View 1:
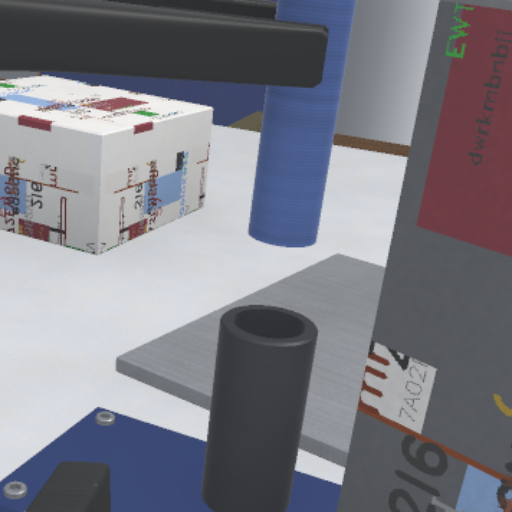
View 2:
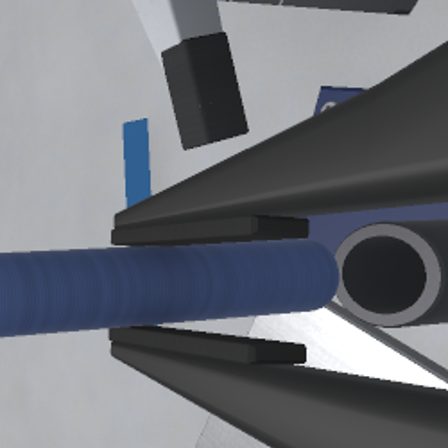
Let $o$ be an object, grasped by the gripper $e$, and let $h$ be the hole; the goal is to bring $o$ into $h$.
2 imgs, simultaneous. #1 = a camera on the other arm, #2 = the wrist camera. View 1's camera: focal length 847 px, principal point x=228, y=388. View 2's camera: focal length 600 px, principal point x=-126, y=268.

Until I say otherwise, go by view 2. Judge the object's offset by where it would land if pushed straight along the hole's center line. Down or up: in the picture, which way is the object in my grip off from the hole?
up
